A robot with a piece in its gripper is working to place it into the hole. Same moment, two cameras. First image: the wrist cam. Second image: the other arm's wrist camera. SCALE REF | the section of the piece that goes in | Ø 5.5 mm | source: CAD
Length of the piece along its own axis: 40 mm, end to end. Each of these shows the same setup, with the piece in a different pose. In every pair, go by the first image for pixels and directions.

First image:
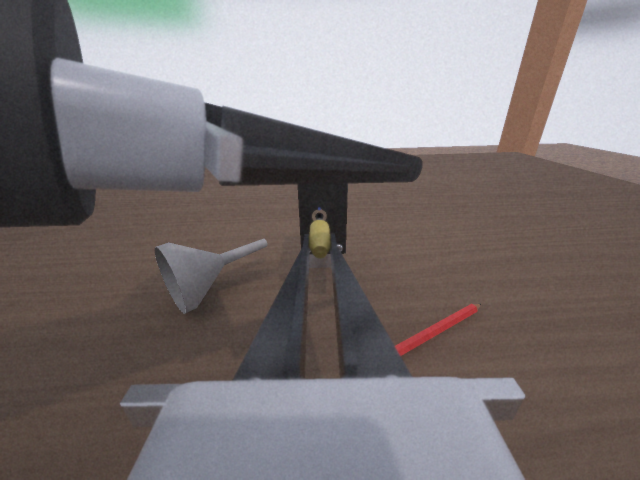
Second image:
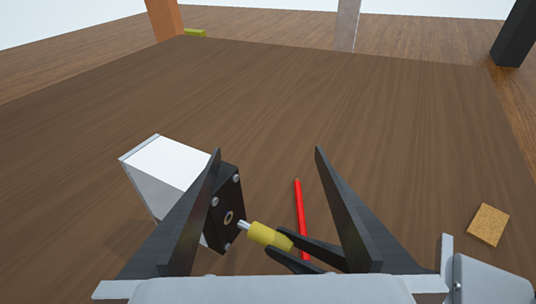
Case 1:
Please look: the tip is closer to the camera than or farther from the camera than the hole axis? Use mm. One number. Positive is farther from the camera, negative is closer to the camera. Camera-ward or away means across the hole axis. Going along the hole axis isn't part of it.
0

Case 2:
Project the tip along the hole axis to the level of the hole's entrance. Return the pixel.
(319, 216)

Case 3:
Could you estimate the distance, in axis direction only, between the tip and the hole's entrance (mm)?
9 mm

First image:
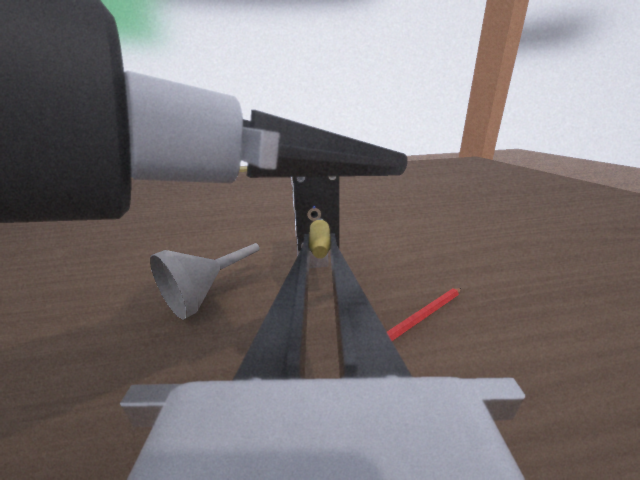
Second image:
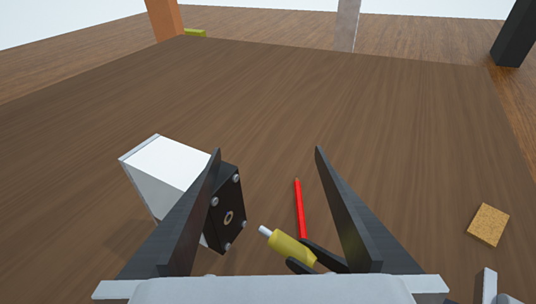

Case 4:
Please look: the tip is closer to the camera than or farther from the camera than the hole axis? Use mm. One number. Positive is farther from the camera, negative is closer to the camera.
-4

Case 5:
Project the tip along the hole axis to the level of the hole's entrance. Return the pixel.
(315, 209)

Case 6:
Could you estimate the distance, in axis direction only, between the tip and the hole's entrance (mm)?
25 mm

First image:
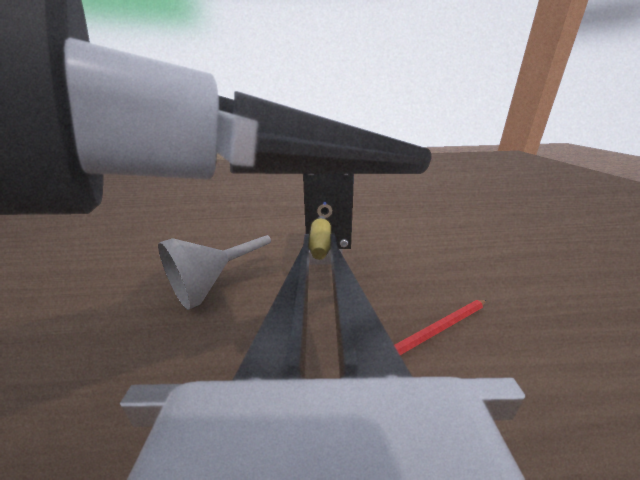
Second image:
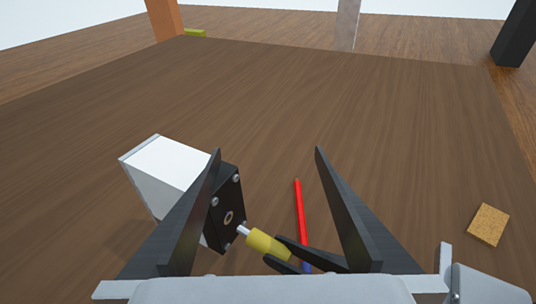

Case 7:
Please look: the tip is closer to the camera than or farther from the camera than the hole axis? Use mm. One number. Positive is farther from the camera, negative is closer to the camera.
2

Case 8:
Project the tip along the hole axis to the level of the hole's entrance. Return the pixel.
(321, 213)

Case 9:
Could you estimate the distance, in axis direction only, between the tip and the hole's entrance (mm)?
10 mm
